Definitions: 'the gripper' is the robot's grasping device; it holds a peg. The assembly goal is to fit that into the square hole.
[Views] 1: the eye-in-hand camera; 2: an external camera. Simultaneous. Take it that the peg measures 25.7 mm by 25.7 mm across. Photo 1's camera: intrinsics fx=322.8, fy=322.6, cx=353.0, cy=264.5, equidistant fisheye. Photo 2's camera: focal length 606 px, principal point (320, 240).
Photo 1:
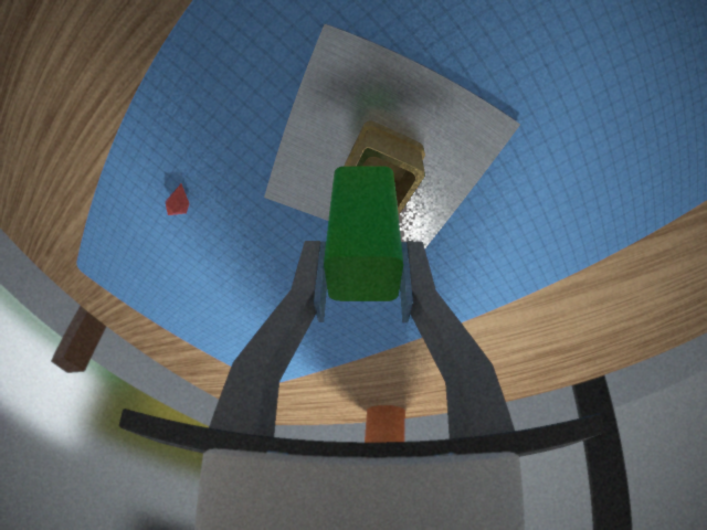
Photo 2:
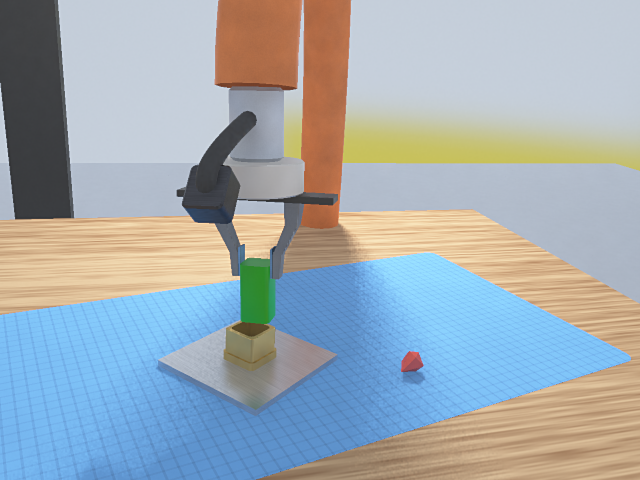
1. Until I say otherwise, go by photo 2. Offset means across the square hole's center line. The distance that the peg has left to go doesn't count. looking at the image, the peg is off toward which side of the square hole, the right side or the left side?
the right side

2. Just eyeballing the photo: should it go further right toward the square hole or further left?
It should go further left.

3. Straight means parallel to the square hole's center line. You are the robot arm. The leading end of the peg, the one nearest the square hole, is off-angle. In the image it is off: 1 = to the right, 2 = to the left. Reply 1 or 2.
1

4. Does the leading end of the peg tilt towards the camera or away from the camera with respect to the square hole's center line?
Towards

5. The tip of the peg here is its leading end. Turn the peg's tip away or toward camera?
away

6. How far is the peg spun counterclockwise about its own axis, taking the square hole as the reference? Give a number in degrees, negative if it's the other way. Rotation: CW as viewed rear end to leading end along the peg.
24

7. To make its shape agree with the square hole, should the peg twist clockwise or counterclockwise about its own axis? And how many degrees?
24 deg clockwise

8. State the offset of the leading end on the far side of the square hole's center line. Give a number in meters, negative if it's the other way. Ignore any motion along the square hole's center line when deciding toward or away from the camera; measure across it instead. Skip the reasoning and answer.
-0.0081

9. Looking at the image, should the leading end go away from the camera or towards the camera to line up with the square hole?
Away

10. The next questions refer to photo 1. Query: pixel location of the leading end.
(363, 189)

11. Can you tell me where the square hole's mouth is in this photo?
(382, 185)

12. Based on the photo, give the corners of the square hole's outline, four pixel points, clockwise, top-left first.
(369, 153), (418, 175), (393, 213), (347, 195)

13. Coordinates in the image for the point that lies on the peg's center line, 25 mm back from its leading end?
(363, 228)

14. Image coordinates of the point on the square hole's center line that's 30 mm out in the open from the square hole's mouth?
(381, 223)

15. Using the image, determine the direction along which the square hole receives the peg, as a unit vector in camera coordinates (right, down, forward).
[0.08, -0.72, 0.69]

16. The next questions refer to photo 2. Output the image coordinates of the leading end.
(258, 317)

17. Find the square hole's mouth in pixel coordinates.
(250, 327)

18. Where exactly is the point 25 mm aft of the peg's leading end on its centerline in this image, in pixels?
(258, 290)

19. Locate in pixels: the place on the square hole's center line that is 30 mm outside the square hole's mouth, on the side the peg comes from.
(251, 296)

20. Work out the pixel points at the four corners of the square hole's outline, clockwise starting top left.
(229, 328), (249, 318), (271, 327), (251, 337)

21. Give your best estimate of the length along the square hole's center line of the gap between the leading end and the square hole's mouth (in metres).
0.0139

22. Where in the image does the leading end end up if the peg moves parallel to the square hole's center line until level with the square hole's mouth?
(257, 332)

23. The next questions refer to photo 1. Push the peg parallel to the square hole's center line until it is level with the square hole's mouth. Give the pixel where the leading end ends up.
(365, 174)

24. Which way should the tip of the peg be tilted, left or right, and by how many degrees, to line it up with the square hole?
Right, 4 degrees

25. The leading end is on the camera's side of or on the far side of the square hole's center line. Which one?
Camera's side

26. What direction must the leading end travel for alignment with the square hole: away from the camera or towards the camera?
Away
